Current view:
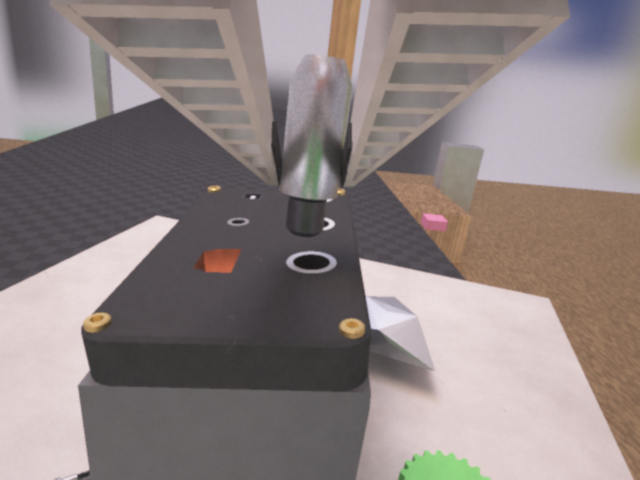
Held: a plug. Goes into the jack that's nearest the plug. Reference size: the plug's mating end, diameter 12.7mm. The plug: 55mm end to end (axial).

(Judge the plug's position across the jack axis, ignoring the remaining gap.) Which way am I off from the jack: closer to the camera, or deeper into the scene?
Closer to the camera.

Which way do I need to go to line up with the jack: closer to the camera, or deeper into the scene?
Deeper into the scene.

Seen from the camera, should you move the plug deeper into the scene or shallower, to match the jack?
Deeper

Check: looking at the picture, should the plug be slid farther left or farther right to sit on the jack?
Farther right

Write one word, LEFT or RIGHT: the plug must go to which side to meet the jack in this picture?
RIGHT

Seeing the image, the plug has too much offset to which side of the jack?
The left

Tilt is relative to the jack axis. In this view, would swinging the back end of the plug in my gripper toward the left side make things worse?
No

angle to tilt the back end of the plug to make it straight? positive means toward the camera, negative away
+5°

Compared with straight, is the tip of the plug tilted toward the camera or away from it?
The tip is tilted 5° toward the camera.

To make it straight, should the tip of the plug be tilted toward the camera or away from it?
The tip should be tilted 5° away from the camera.
